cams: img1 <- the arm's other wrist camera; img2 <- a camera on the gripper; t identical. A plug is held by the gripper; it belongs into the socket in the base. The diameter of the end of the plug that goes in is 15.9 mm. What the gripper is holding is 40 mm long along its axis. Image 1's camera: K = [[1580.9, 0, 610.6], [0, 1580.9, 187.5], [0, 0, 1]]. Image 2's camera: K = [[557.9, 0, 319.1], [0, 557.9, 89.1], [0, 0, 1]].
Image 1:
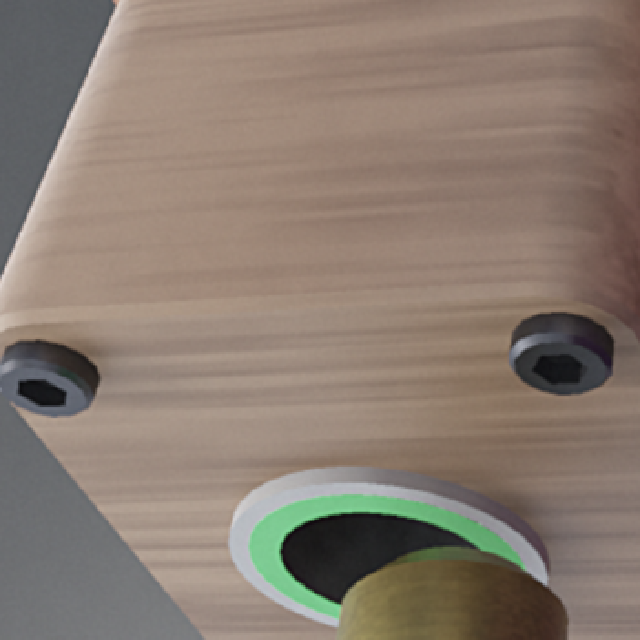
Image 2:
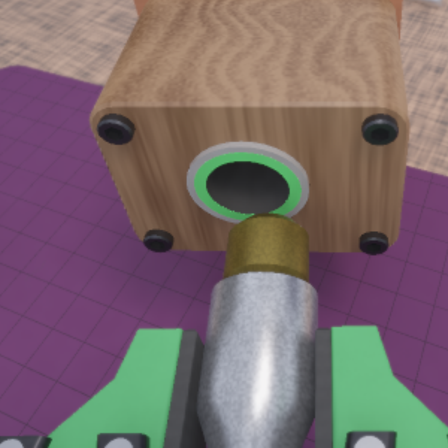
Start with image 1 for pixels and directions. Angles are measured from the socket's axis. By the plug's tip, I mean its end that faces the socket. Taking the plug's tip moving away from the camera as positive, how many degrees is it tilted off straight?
3°
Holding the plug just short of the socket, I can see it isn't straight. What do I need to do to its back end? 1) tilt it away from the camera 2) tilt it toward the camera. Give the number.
1
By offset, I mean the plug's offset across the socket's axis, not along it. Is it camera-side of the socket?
Yes.
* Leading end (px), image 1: (457, 588)
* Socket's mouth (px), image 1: (388, 567)
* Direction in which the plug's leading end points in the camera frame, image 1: [0.00, -0.72, 0.70]
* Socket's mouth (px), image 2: (247, 188)
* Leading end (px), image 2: (269, 227)
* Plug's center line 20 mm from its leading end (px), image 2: (262, 330)
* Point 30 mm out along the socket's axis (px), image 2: (222, 340)
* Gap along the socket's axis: 4.0 mm
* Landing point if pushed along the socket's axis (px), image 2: (271, 211)
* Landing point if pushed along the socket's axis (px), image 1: (465, 537)
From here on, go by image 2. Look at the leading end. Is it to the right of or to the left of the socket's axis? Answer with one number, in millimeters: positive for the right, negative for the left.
+5.3
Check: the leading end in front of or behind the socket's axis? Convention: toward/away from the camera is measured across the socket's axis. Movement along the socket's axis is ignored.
Behind
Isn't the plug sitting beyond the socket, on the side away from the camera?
Yes
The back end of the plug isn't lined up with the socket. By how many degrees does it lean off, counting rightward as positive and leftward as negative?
+3°
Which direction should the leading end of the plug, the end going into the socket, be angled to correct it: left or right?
right
